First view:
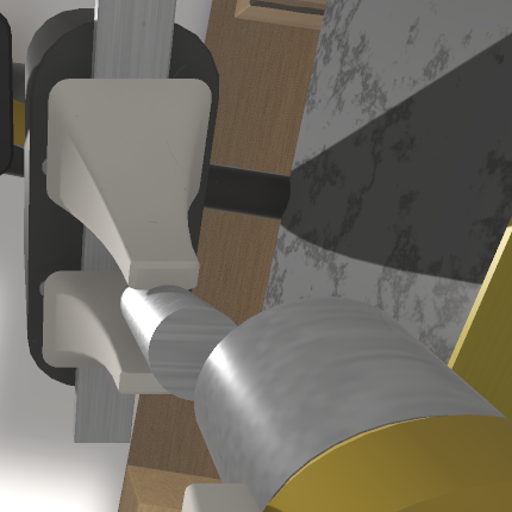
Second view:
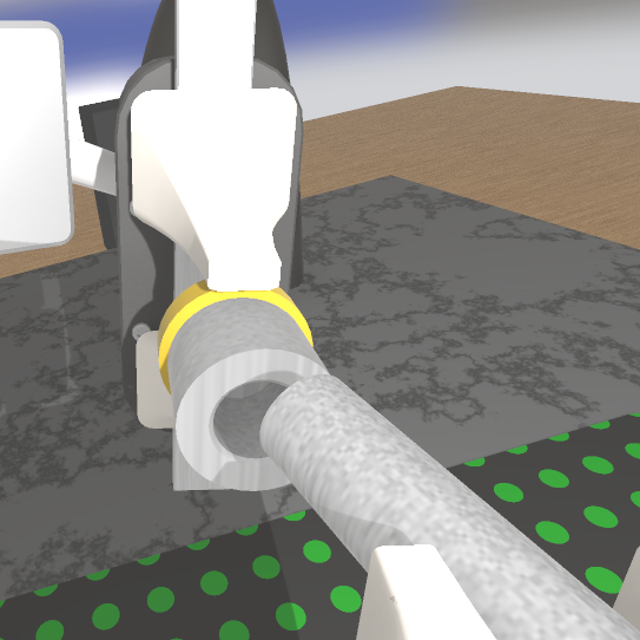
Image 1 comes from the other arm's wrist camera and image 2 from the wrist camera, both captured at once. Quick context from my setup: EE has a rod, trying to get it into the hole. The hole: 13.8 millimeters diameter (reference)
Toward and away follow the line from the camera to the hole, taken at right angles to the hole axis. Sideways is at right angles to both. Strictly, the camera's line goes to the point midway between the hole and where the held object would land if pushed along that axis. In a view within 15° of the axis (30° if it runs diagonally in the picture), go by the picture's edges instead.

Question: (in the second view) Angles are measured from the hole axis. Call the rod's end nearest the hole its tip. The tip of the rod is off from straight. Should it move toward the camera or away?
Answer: away

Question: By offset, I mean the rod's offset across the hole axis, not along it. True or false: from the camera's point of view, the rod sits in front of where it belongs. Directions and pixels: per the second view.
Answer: True

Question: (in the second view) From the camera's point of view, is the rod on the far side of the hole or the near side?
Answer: The near side

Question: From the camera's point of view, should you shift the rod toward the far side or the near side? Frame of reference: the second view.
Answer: The far side

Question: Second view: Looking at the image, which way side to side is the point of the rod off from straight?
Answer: Left

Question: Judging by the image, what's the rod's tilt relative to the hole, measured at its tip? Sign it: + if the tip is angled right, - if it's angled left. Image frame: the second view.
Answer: -17°

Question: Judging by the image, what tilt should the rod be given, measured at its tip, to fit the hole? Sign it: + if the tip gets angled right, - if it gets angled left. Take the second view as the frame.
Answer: 17°

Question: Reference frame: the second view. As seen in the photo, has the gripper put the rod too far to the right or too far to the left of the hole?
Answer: It has put it too far to the right.
